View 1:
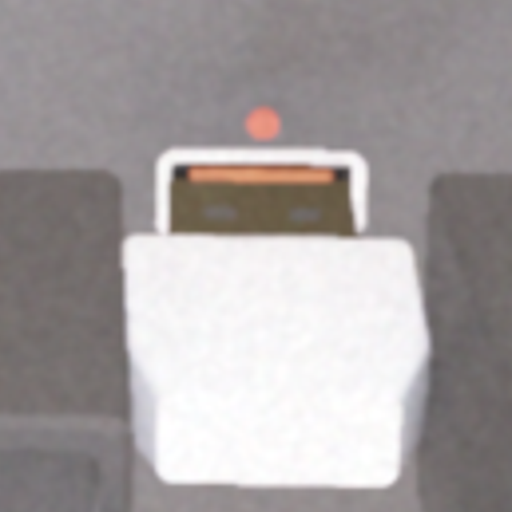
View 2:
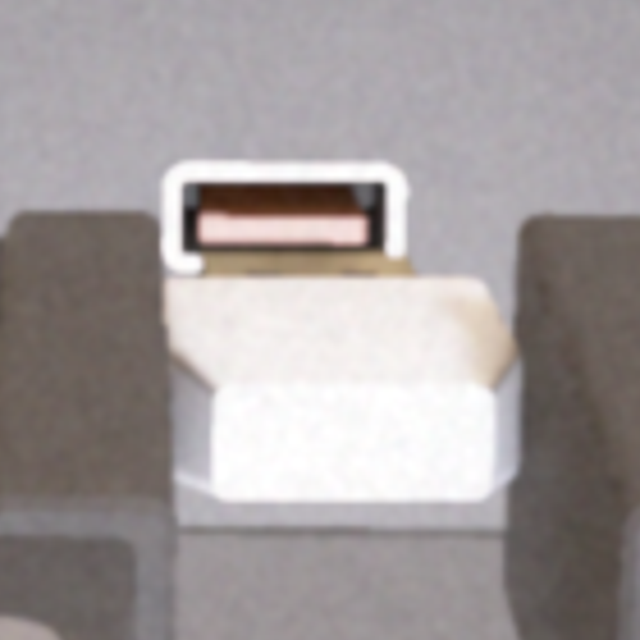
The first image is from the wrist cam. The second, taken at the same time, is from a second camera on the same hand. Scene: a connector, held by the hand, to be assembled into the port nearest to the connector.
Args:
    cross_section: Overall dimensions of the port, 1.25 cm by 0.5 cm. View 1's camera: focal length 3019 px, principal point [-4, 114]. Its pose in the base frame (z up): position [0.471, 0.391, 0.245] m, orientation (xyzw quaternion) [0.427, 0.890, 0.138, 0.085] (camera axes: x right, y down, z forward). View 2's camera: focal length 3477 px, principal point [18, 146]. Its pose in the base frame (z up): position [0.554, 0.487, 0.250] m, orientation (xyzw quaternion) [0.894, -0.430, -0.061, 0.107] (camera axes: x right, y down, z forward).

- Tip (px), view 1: [258, 210]
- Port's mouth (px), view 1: [260, 195]
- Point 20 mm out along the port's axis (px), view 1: [276, 306]
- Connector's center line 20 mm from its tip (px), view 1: [269, 345]
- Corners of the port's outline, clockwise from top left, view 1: [169, 160], [354, 162], [351, 231], [168, 228]
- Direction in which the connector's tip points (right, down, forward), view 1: [0.05, -0.37, 0.93]
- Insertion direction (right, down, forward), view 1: [0.03, -0.32, 0.95]
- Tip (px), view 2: [303, 291]
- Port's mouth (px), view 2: [284, 218]
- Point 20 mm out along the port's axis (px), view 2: [305, 317]
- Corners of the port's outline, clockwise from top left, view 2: [178, 176], [391, 178], [389, 260], [177, 258]
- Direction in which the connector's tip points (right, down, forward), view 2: [0.00, -0.19, 0.98]
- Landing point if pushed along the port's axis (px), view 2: [294, 251]
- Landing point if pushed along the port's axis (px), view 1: [252, 167]
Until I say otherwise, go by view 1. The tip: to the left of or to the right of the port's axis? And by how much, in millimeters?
0.3 mm left
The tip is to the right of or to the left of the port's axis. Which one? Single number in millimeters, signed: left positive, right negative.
0.3
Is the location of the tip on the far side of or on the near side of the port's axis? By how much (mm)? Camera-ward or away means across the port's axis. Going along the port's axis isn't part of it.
2.1 mm to the near side
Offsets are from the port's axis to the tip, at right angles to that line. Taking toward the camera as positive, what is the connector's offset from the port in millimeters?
2.1 mm
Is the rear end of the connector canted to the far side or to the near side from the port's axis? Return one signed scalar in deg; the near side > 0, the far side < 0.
-3
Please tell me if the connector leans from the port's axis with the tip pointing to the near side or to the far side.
Near side
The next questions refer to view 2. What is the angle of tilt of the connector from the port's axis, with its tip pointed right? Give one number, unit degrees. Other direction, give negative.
-1
